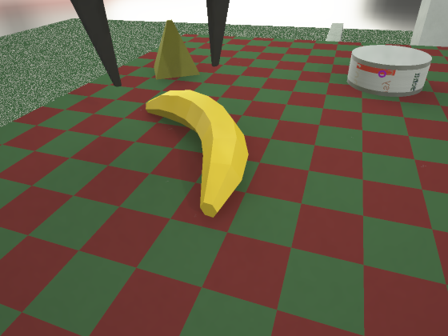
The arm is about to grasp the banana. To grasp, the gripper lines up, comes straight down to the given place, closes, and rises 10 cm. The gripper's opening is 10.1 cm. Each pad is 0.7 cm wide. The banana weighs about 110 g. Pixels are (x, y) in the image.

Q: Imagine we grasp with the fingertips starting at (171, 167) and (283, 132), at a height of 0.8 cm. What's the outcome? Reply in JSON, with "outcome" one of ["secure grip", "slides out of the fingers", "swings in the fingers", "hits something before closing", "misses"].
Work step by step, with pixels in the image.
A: Way in: clear.
The fingers overlap it by 2.2 cm from their tips.
Width at the pads: 3.7 cm
Once gripped, the pads press on it about 20° from head-on.
Weight: about 110 g
Center of mass: (204, 127), 3.4 cm horizontally from the middle of where it's gripped
The pads can hold that.
Answer: {"outcome": "secure grip"}
